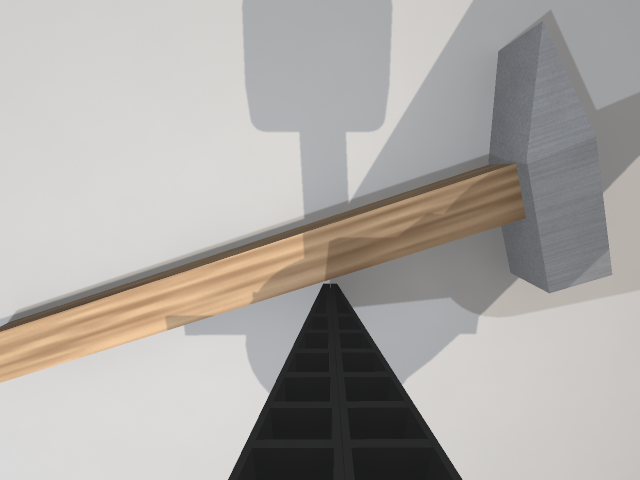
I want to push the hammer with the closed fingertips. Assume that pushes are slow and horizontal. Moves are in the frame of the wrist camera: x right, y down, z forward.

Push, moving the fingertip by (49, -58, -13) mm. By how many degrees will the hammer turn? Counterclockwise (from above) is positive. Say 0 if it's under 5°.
-41
